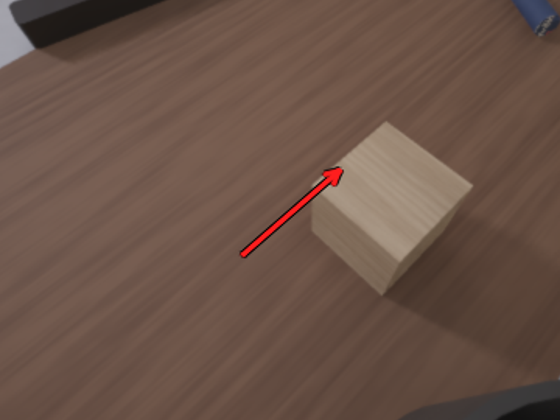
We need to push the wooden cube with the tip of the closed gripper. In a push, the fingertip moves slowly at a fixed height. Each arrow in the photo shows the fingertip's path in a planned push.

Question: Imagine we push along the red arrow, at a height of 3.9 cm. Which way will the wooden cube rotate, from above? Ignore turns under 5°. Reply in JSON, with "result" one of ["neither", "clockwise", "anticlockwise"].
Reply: {"result": "clockwise"}
